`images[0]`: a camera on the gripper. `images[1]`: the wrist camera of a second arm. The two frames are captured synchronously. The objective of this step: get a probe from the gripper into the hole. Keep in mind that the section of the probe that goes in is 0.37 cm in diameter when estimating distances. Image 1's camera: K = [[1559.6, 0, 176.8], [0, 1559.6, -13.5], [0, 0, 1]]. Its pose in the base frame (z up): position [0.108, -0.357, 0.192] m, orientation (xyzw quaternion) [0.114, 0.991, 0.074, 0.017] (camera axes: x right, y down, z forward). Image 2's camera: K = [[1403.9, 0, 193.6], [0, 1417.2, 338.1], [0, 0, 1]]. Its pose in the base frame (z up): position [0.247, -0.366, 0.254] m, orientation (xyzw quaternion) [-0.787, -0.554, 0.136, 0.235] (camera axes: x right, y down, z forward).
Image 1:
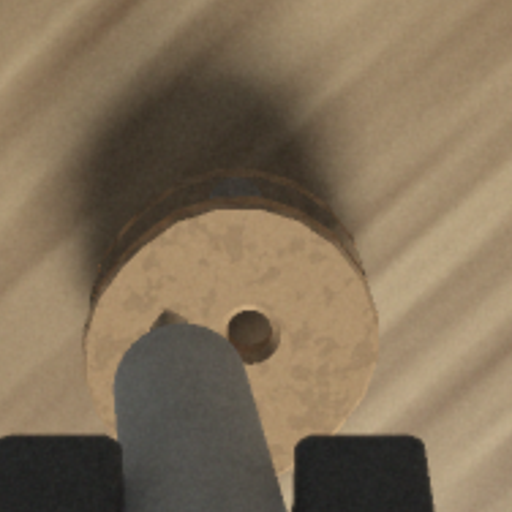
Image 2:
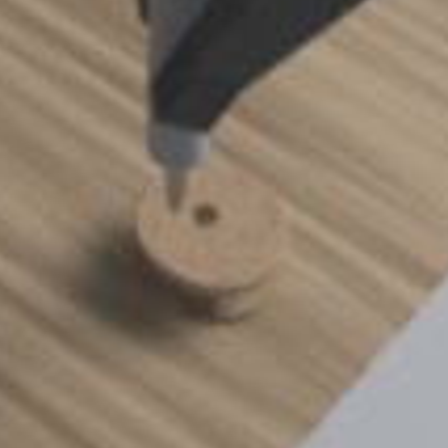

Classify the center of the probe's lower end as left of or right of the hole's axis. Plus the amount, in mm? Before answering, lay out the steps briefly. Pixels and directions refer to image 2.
Leading end at x=175, y=214, hole at x=203, y=215
Gap along the axis ≈ 10.6 mm
Pushed straight in, it lands at x=172, y=252
Its miss has a component of 27.3 px left
Scale that way ≈ 5.86 px/mm
Offset = 27.3 / 5.86 = 4.7 mm
=> 4.7 mm left
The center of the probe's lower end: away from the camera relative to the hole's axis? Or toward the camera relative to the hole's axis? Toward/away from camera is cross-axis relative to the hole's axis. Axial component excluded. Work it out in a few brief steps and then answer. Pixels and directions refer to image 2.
Image 2: leading end at x=175, y=214, hole at x=203, y=215
Image 1: leading end at x=166, y=311, hole at x=249, y=334
Let g be the gap along the axis, d the offset away from image 2's camera, and s the offset to the right in image 2
s ≈ -4.7 mm
In image 2 it looks -0.3 mm out along the axis: 0.59 g + 0.8 d + 0.01 s = -0.3
In image 1 it looks -6.6 mm across the axis (right is positive): 0.96 d - 0.26 s = -6.6
Solving: g = 10.6 mm, d = -8.1 mm
=> toward
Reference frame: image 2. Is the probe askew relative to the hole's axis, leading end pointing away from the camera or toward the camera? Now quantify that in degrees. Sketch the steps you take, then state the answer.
Leading end at x=175, y=214
30 mm back along its center line: x=180, y=76
If it were straight, that would be at x=182, y=89
The difference has a component of 13.8 px away from the camera
At about 5.29 px/mm, that's 13.8 / 5.29 = 2.6 mm
Its back end leans asin(2.6 / 30) = 5° that way, so its leading end points toward the camera
=> 5° toward
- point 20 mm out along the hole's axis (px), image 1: x=257, y=431
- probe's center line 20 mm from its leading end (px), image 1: x=185, y=414
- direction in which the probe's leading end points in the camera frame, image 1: [-0.07, -0.15, 0.99]
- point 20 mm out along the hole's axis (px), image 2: x=209, y=140
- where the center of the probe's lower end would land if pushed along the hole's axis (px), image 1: x=169, y=269
